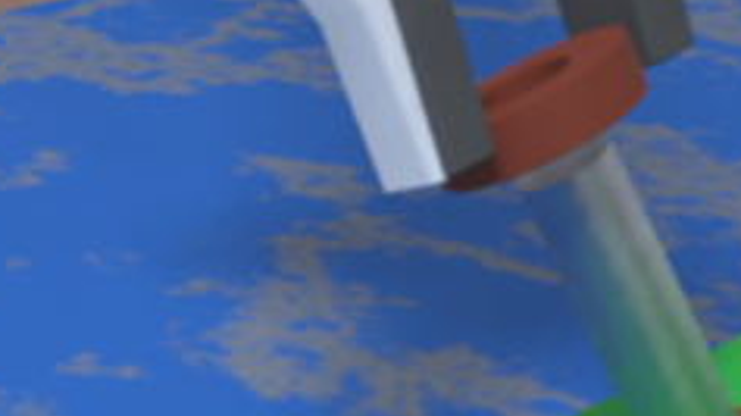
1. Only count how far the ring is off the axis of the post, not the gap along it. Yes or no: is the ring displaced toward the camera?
Yes
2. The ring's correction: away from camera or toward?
Away from the camera.
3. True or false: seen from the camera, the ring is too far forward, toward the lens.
True
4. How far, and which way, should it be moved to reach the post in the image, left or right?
0.8 mm right
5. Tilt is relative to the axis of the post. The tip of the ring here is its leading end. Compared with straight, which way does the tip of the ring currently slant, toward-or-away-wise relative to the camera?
Toward the camera
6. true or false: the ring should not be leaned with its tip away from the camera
false
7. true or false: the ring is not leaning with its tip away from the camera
true
